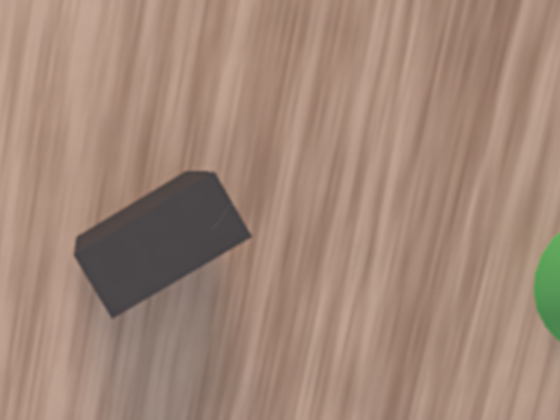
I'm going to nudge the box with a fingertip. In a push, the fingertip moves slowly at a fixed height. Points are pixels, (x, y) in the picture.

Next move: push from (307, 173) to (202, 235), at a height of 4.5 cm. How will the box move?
It slides, and turns clockwise by about 15° (seen from above).
